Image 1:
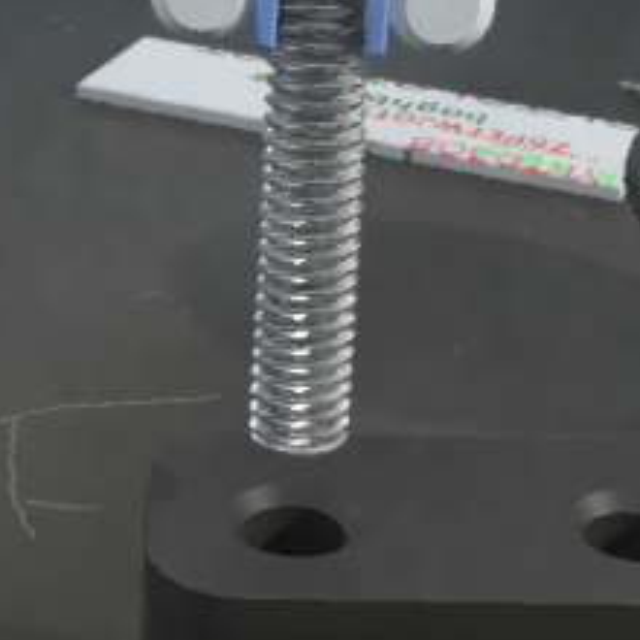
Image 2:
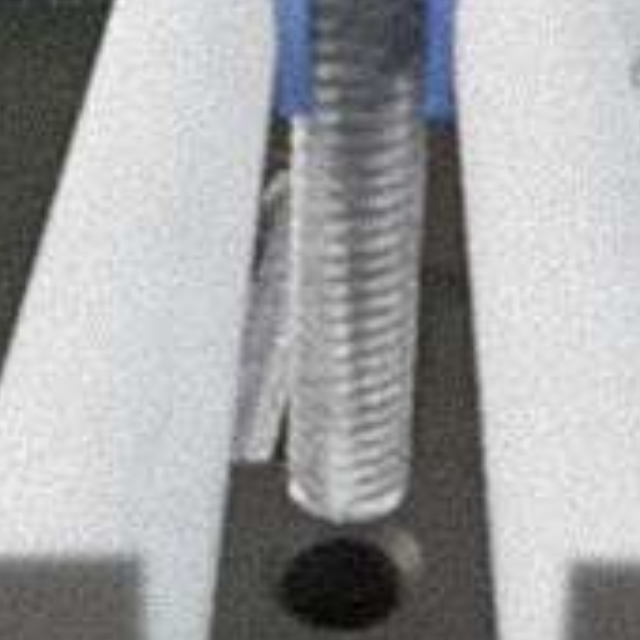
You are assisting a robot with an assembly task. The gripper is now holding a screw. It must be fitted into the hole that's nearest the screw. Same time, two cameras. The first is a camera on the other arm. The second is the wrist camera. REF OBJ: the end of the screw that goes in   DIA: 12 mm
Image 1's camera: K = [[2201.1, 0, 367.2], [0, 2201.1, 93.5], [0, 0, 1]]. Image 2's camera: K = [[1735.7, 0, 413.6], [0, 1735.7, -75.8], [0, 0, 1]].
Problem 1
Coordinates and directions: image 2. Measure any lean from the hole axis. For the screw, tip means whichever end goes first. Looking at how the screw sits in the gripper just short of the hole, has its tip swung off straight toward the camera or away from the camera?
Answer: Its tip has swung 3° away from the camera.
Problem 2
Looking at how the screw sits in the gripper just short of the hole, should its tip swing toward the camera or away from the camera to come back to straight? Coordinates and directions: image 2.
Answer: Its tip should swing 3° toward the camera.
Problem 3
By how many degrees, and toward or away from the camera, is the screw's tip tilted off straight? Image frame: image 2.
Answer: 3 degrees, away from the camera.
